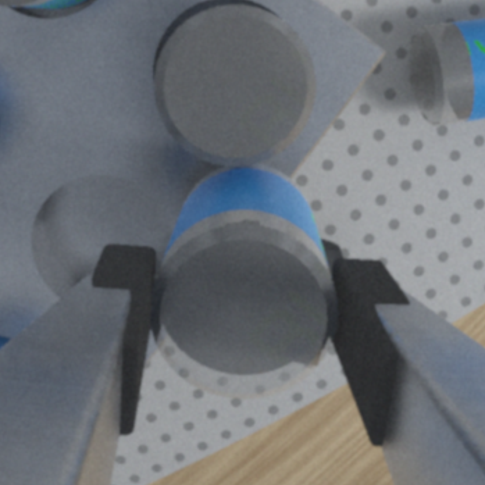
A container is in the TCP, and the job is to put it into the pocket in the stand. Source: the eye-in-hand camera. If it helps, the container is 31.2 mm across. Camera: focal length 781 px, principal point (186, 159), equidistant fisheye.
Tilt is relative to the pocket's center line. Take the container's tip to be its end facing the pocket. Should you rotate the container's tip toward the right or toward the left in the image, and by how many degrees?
Toward the left, 4°
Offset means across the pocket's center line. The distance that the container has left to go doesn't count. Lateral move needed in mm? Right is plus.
-34 mm
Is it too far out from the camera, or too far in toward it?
Too far in toward the camera, 13 mm.
